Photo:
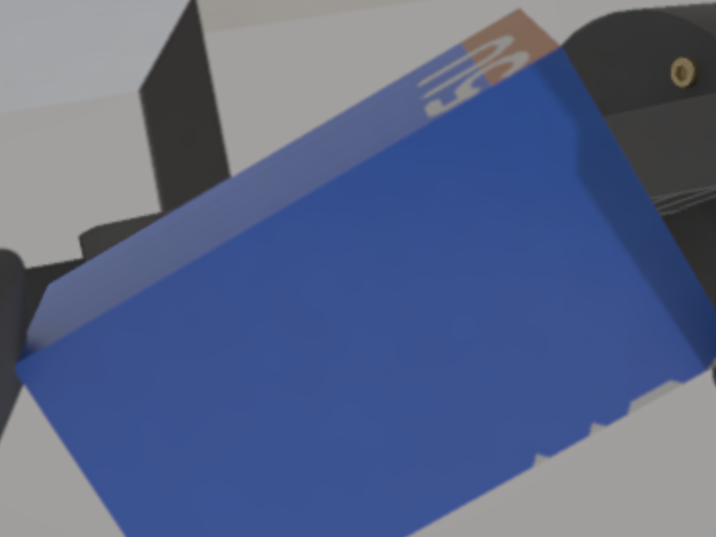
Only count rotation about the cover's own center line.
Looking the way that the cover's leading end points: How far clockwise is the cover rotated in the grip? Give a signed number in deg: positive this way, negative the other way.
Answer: -31
